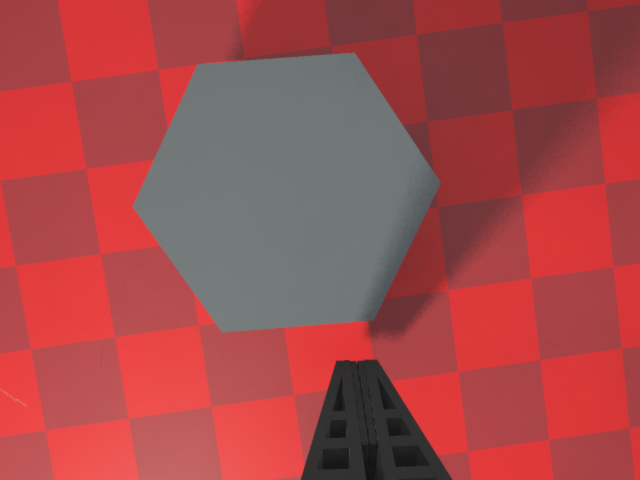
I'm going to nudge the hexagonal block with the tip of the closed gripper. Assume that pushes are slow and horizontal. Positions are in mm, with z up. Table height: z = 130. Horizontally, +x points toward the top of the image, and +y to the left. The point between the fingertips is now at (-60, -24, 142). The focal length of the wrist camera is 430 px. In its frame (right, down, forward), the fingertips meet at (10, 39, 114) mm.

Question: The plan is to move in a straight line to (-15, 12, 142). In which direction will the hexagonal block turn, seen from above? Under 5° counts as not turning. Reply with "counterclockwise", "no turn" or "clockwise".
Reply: clockwise
